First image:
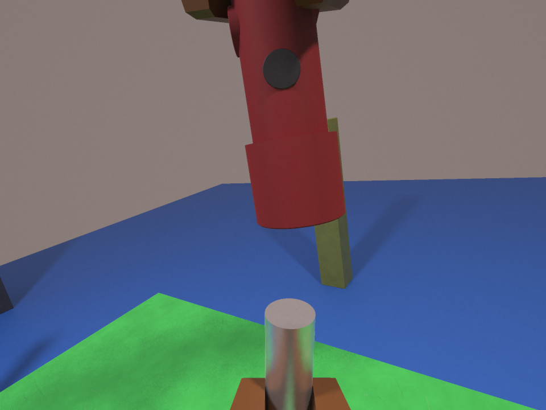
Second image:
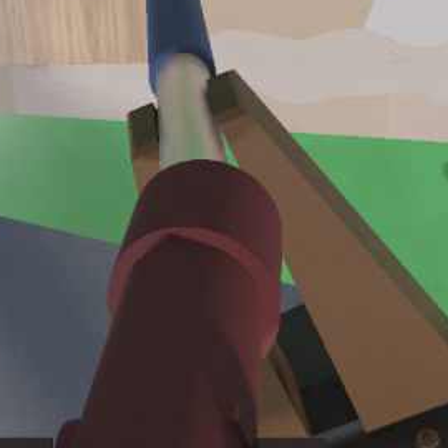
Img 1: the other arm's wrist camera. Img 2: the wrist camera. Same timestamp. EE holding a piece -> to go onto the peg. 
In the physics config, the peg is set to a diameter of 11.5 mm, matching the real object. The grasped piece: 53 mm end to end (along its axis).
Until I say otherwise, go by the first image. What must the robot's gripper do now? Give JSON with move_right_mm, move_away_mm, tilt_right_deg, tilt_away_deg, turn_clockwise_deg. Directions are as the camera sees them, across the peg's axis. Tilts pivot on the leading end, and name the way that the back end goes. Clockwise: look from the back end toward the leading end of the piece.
{"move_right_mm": -2.0, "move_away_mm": -6.5, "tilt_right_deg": 9, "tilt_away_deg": -5, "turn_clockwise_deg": 0}
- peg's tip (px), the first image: (290, 312)
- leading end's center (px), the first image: (300, 216)
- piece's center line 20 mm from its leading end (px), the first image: (288, 128)
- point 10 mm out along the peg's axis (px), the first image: (290, 272)
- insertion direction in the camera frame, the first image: [0.00, 0.96, 0.27]
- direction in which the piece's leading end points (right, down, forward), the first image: [0.15, 0.97, 0.17]
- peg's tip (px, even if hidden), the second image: (198, 194)
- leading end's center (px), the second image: (206, 227)
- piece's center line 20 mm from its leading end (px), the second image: (190, 318)
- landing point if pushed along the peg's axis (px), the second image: (196, 155)
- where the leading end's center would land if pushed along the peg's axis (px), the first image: (298, 297)
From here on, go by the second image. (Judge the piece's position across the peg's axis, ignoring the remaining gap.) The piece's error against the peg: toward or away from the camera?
Toward
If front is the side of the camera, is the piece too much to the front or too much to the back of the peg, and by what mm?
Too much to the front, 6.8 mm.
